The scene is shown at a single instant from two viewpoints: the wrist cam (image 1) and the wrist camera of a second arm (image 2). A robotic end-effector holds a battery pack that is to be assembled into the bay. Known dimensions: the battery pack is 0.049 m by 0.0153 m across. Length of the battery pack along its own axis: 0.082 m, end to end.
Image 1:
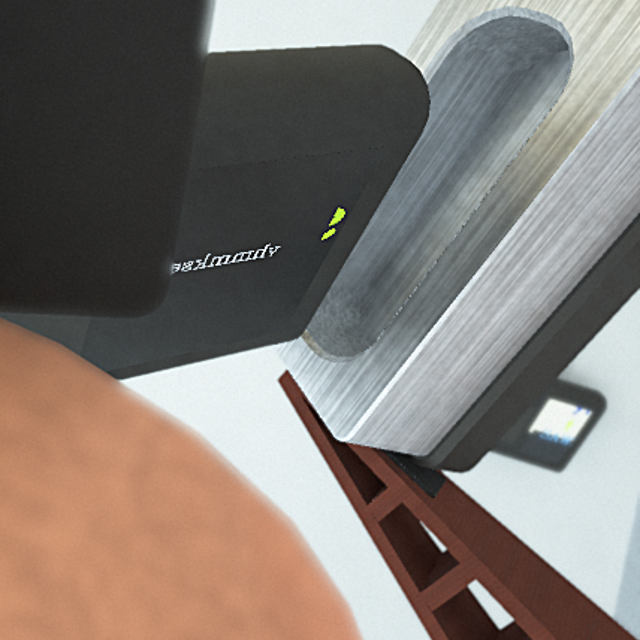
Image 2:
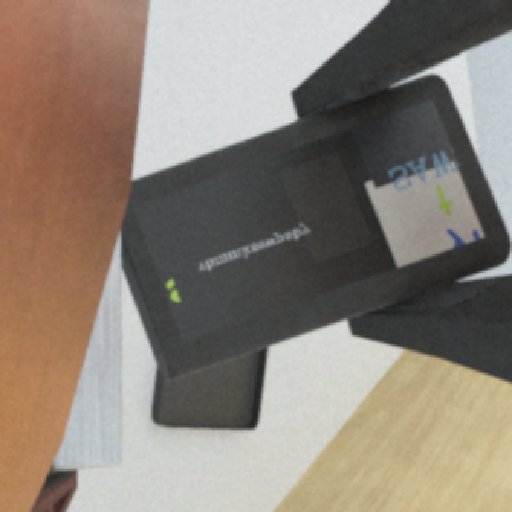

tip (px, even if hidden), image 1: (324, 208)
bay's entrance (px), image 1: (406, 195)
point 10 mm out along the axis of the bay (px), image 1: (352, 176)
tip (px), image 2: (133, 287)
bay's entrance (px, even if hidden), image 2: (98, 313)
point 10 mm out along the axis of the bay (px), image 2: (138, 313)
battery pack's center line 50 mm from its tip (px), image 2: (329, 218)
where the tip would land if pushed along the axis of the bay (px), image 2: (96, 287)
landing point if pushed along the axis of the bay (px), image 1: (374, 225)
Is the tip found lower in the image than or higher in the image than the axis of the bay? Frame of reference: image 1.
lower
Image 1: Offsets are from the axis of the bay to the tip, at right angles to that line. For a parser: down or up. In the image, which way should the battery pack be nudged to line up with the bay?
up
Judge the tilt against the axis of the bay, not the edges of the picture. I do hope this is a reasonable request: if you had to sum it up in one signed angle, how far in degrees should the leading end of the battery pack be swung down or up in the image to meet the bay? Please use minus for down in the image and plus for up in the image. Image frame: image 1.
-21°
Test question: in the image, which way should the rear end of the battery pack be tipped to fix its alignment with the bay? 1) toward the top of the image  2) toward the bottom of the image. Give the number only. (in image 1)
1
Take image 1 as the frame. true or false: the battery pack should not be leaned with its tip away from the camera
true
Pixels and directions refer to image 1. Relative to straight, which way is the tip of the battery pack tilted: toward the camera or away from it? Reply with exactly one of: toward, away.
away
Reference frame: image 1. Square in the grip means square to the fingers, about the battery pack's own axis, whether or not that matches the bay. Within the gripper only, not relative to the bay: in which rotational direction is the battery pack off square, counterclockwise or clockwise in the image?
Clockwise
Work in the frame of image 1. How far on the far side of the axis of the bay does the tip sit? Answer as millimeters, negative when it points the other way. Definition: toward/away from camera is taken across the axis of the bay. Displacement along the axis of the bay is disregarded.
+3.4
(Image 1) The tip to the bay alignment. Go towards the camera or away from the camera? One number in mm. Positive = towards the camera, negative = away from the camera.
+3.4
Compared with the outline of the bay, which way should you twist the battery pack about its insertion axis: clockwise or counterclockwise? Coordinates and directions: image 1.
Twist it counterclockwise.
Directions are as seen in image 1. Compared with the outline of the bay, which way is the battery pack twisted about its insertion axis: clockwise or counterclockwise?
It's twisted clockwise.
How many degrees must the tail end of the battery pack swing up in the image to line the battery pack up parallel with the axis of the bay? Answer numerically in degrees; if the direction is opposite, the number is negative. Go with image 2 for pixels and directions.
-19
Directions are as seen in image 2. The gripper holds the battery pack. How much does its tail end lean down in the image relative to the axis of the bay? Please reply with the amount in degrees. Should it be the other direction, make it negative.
-19
